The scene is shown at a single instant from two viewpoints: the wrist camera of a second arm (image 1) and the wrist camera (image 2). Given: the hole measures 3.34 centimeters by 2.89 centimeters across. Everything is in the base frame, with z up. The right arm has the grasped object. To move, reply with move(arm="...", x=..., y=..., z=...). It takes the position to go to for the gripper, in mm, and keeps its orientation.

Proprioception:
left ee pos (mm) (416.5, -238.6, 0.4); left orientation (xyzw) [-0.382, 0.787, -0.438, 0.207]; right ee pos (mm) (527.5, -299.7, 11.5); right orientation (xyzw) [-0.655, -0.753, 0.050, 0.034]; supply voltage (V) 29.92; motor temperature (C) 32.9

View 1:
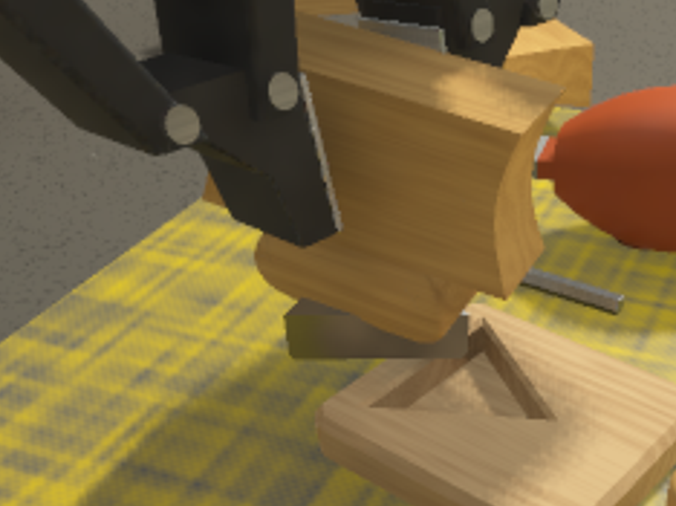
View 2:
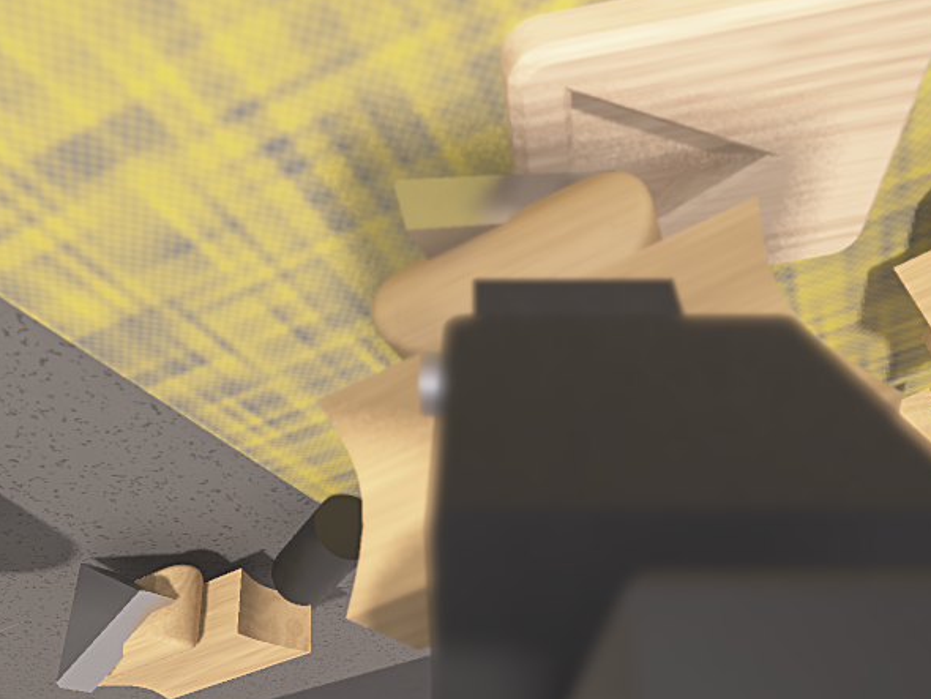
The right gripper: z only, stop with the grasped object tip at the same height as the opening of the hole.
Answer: move(arm="right", x=527.5, y=-299.7, z=8.8)
